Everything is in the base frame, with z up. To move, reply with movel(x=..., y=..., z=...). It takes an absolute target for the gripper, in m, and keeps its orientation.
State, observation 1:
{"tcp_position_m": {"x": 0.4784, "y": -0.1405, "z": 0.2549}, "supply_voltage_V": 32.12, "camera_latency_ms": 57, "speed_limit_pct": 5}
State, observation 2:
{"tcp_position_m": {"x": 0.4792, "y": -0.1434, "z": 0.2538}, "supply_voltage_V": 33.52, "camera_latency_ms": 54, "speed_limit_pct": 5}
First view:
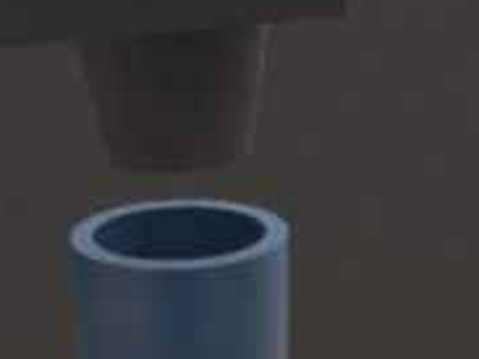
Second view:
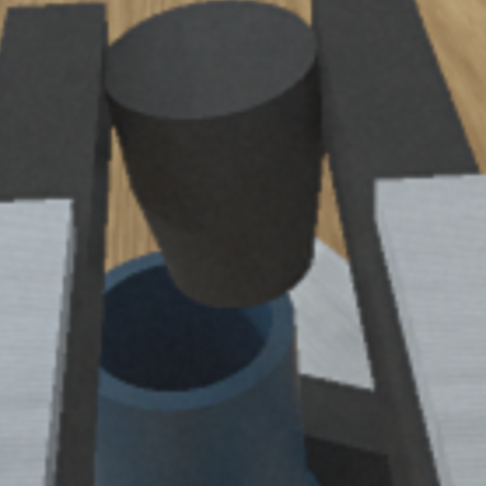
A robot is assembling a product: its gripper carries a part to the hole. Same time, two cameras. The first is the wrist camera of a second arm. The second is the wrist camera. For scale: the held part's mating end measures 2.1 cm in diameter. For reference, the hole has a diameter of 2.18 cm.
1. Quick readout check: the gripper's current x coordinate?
0.4792 m
